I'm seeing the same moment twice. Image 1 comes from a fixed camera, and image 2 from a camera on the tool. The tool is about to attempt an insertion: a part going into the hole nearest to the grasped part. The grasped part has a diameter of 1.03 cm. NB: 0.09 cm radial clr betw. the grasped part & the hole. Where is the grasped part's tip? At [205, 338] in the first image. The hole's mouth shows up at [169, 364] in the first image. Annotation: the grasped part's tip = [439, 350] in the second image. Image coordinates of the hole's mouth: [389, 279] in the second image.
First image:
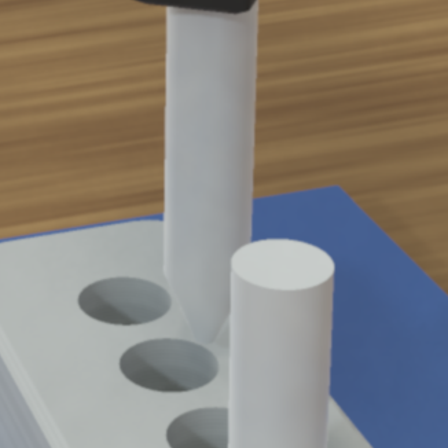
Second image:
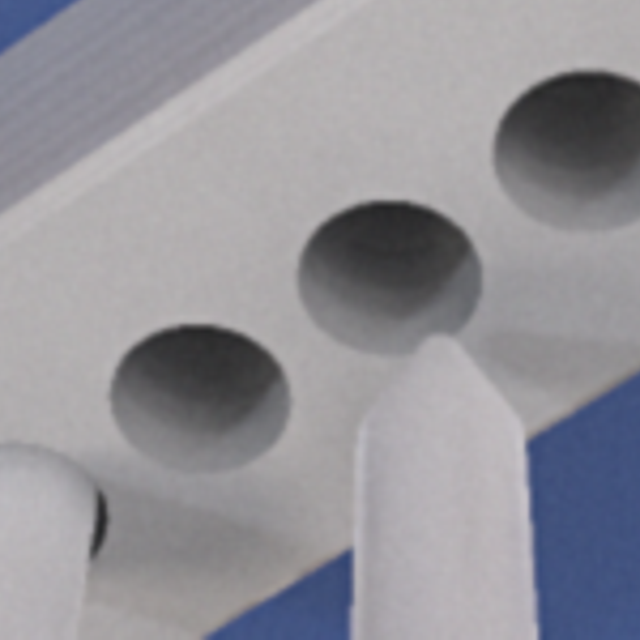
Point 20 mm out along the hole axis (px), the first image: [169, 220]
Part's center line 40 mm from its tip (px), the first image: [211, 39]
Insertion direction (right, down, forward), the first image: [0.05, 0.93, 0.36]
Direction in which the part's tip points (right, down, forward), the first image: [0.04, 0.93, 0.36]
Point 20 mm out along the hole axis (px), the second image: [385, 485]
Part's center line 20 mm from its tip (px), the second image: [443, 569]
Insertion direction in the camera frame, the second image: [0.02, -0.36, 0.93]
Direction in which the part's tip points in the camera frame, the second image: [0.02, -0.37, 0.93]
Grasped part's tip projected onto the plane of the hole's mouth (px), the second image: [439, 325]
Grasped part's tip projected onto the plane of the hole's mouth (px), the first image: [205, 356]

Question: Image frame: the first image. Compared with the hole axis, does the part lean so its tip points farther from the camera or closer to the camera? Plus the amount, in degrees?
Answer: 0°

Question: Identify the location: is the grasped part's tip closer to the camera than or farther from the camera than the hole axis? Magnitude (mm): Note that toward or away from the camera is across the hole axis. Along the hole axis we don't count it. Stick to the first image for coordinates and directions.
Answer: Farther, 2.1 mm

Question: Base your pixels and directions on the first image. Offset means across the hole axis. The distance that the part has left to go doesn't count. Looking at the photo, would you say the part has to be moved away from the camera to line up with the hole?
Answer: No
